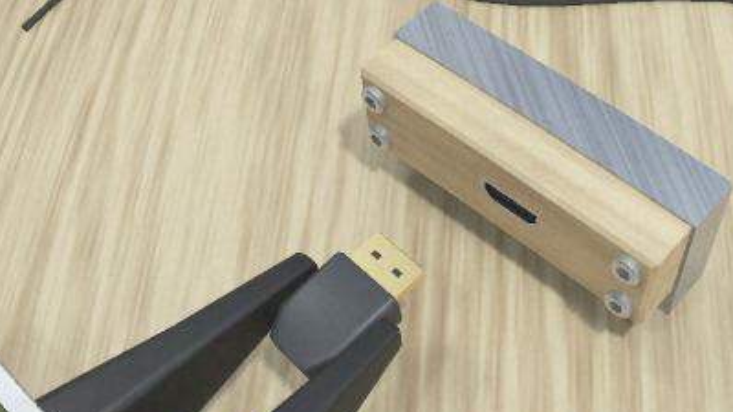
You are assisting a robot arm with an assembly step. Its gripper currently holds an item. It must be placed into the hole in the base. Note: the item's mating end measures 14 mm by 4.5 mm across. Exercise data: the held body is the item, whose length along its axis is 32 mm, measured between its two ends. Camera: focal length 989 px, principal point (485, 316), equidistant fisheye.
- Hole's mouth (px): (510, 204)
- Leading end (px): (402, 255)
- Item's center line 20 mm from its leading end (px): (332, 320)
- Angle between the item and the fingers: 6.4°
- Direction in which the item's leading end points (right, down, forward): [0.69, -0.67, 0.26]
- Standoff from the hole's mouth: 23.6 mm
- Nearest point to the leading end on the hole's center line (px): (436, 277)
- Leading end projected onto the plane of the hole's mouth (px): (476, 185)
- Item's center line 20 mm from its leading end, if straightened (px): (335, 319)
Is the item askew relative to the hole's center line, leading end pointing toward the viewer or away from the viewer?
Toward
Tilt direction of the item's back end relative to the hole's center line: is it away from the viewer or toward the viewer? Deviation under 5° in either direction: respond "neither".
Away
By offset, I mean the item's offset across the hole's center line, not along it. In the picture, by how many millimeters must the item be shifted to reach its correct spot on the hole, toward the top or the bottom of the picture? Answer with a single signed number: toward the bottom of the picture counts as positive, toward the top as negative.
+7.9 mm
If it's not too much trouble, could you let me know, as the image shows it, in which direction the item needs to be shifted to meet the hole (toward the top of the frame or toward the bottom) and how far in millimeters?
Toward the bottom of the frame, 7.9 mm
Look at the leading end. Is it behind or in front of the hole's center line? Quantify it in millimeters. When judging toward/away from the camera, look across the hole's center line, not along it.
Behind, 5.0 mm
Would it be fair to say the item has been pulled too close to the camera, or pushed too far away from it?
pushed
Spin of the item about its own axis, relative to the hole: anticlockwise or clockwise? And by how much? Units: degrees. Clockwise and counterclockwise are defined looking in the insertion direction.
0.0°
